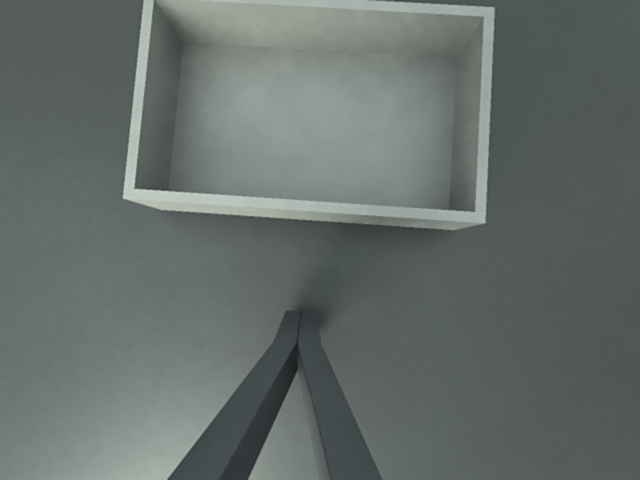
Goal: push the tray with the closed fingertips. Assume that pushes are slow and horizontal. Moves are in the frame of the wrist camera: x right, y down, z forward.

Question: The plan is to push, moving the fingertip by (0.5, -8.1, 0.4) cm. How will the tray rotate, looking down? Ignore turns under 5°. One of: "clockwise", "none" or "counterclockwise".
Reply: none

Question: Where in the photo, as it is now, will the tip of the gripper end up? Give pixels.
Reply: (312, 149)

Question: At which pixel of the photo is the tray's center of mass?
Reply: (312, 123)

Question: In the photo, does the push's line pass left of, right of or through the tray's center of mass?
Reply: Through it
